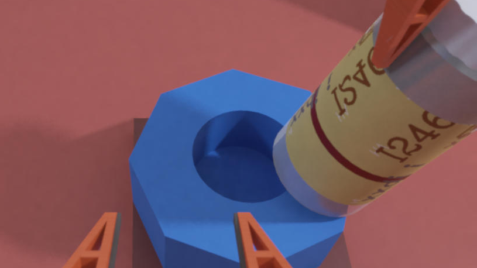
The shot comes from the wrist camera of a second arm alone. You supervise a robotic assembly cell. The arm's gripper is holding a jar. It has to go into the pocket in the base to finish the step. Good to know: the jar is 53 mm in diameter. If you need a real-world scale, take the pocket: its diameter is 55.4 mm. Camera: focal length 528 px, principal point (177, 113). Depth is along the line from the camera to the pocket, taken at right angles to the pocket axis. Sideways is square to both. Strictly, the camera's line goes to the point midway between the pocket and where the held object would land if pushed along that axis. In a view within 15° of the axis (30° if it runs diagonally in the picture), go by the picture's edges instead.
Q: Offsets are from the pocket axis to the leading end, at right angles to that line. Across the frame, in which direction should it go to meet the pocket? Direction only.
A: left
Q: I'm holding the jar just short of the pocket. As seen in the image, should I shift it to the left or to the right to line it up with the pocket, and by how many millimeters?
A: To the left, 37 mm
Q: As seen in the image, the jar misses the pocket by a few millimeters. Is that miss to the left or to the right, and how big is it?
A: To the right, 37 mm
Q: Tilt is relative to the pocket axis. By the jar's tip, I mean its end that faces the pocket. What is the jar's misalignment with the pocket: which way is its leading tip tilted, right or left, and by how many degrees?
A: Left, 15 degrees
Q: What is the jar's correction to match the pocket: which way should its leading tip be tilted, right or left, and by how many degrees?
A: Right, 15 degrees
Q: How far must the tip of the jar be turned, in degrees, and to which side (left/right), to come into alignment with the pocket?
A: 15 degrees, right
